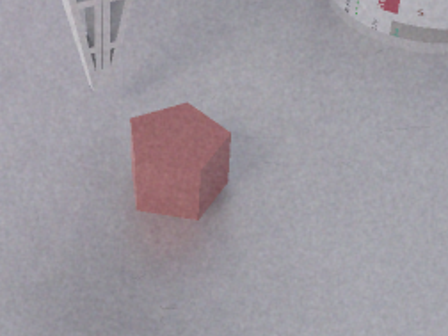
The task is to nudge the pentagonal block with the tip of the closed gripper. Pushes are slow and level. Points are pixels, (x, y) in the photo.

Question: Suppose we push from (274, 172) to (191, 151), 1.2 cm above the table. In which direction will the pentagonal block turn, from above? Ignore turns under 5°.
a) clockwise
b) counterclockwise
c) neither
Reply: b
